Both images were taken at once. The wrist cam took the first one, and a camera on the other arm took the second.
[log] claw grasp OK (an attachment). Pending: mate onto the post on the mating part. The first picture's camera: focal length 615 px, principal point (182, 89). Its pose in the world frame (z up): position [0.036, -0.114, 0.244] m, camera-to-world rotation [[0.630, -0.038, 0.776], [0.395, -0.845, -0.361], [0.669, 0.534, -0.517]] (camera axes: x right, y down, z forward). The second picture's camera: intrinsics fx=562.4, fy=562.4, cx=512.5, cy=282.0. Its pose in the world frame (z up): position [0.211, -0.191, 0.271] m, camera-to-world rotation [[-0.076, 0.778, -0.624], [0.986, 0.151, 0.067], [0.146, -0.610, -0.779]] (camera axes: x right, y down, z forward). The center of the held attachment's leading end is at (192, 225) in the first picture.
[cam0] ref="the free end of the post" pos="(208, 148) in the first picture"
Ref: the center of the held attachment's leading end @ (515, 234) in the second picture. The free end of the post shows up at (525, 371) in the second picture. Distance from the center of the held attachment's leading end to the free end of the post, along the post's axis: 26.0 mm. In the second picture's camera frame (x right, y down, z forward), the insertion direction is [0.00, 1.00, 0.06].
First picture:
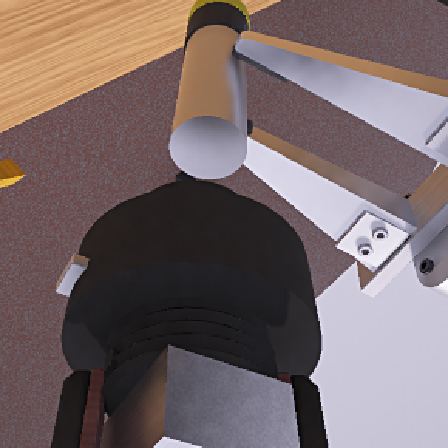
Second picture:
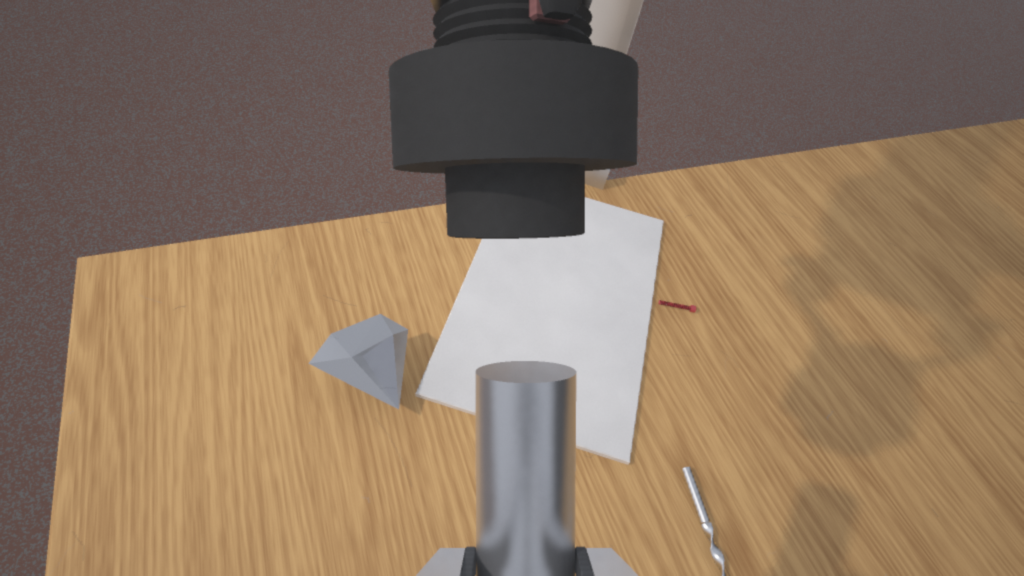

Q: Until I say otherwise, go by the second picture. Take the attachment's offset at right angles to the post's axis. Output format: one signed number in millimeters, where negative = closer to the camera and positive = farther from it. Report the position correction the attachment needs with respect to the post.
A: -1
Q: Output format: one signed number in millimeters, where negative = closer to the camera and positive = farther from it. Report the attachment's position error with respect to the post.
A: 1
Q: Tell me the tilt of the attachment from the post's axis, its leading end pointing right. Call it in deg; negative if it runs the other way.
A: 0.9
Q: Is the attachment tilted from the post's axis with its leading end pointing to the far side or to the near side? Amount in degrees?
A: Far side, 4.3°
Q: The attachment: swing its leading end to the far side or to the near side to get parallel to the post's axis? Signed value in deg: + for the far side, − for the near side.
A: -4.3
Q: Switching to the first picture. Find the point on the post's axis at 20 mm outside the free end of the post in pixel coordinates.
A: (203, 202)
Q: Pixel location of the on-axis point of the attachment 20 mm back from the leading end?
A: (191, 304)
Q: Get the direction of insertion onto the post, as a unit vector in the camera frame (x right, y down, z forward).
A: [0.09, -0.51, 0.86]
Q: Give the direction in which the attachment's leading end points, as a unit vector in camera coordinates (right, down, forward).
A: [0.03, -0.55, 0.83]
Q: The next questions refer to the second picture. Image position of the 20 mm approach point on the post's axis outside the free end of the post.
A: (525, 266)
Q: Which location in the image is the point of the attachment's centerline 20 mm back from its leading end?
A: (514, 126)
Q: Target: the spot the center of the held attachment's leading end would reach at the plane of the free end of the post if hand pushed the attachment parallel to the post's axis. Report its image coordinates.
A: (515, 369)
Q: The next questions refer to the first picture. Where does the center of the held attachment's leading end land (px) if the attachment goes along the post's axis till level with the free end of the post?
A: (200, 152)
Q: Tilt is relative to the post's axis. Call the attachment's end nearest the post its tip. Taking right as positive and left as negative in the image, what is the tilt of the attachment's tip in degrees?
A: -3.6°
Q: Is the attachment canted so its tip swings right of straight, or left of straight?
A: Left
